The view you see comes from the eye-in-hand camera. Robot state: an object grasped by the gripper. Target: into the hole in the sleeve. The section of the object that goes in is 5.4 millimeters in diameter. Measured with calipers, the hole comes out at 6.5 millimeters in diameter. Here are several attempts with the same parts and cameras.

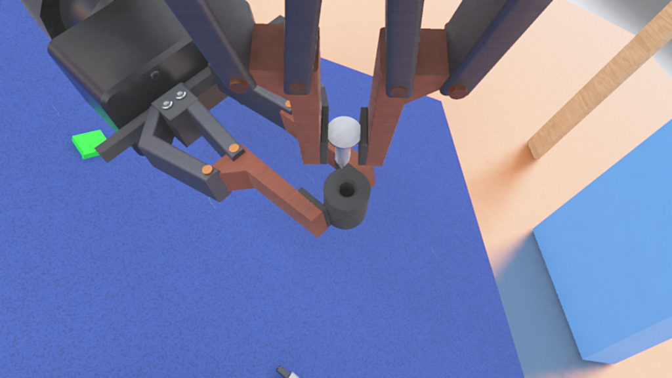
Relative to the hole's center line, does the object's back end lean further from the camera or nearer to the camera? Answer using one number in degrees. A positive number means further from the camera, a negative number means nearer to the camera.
0

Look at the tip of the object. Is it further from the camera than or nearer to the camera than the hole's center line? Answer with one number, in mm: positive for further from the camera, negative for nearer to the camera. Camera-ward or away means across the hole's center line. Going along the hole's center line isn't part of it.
+6.1

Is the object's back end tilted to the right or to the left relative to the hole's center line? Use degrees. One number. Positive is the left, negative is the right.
0

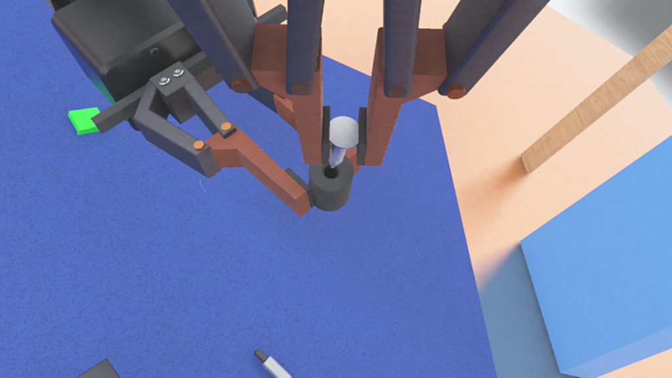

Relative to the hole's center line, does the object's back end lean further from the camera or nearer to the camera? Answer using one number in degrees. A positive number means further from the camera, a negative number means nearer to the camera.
+1

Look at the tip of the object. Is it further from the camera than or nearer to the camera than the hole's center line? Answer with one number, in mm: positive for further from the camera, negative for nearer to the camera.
-3.8

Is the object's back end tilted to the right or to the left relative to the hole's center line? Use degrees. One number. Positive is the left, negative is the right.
-5

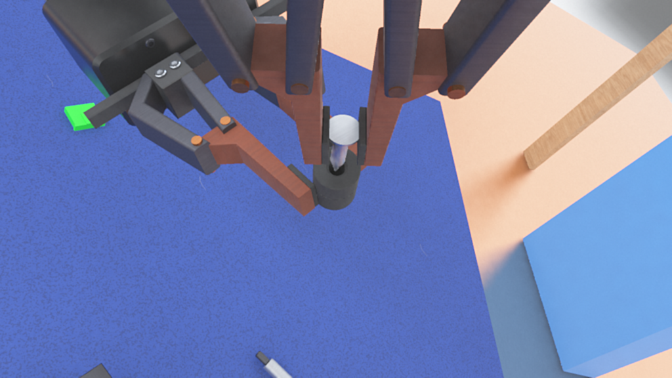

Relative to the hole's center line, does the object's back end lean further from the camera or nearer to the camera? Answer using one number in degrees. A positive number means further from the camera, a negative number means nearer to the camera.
+5

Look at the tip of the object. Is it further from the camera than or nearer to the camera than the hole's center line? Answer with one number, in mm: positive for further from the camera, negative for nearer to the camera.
-1.4

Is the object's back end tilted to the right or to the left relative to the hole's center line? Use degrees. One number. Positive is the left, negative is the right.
-2

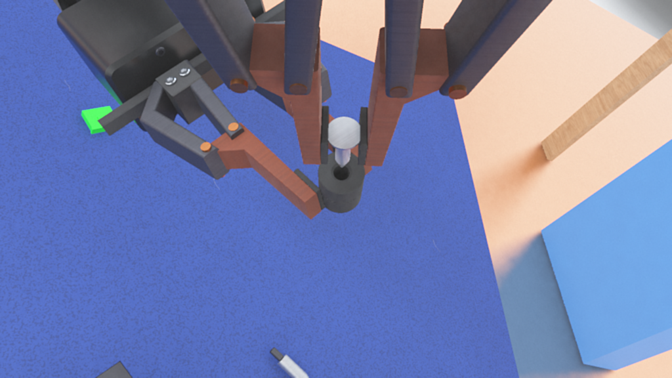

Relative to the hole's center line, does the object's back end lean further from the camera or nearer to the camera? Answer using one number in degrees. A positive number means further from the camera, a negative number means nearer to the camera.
0

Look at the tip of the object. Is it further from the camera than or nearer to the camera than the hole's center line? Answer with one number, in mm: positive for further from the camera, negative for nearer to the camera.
+0.3

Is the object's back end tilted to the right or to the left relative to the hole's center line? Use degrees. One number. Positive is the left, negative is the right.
0

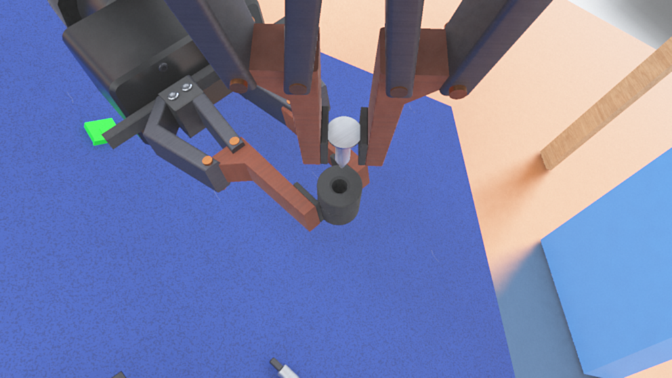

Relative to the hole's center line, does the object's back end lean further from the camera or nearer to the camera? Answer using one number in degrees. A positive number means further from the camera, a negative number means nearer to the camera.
0

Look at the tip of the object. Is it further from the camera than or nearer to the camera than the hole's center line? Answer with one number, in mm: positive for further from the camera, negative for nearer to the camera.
+2.8

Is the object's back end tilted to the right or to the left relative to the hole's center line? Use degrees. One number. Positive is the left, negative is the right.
0

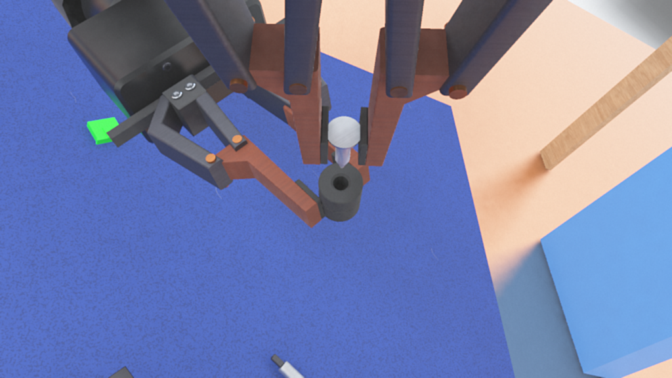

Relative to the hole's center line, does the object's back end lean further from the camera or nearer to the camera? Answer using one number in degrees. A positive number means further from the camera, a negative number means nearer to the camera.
0

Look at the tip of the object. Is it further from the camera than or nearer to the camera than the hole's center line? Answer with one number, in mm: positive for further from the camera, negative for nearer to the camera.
0.0

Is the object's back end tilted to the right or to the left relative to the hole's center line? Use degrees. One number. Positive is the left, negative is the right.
0

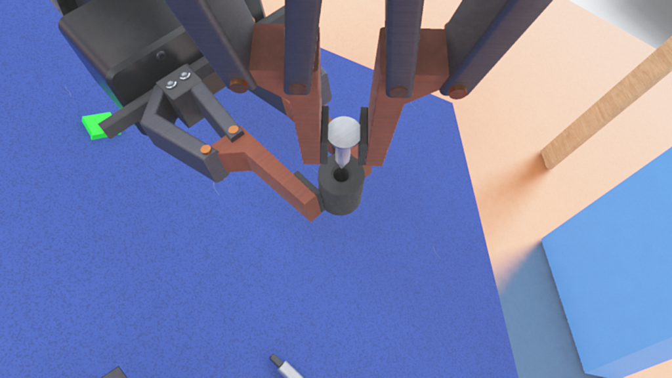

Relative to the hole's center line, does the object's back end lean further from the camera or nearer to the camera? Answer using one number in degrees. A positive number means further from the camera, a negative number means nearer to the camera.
0

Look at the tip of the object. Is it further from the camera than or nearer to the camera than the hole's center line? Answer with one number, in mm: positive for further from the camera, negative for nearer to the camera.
+0.5

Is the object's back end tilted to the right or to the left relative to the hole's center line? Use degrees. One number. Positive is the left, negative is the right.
0

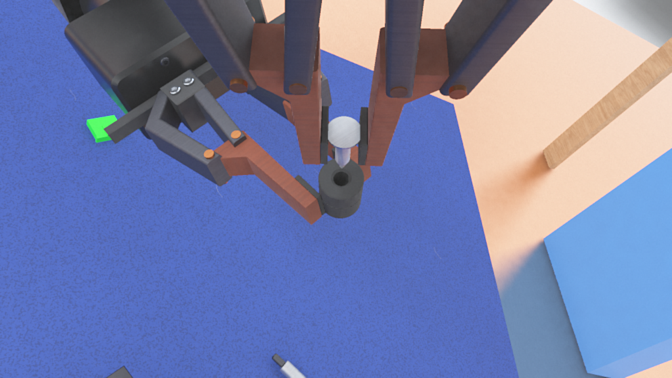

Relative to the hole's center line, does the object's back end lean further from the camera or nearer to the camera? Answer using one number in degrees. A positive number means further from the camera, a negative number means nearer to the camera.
0

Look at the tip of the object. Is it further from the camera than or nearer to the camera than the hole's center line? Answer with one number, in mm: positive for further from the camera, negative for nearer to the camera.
0.0

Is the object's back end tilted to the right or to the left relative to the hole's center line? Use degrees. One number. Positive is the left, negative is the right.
0
